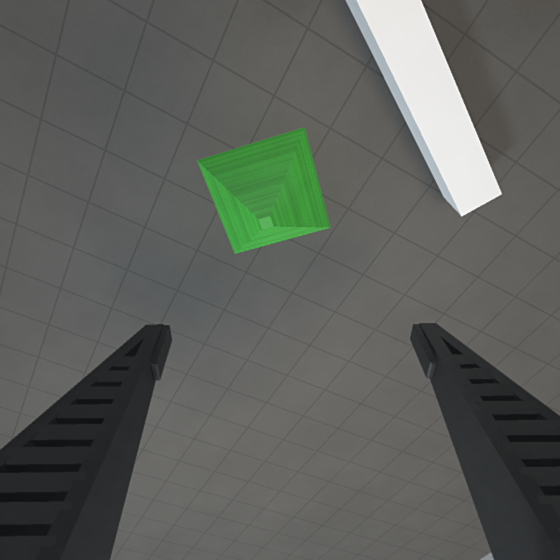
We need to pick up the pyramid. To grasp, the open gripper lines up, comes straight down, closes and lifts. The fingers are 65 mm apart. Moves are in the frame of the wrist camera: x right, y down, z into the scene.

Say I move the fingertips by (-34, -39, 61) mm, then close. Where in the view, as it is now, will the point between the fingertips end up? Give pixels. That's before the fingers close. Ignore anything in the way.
(205, 219)

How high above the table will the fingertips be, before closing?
20 mm

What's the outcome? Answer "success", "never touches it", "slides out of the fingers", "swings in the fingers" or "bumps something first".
bumps something first
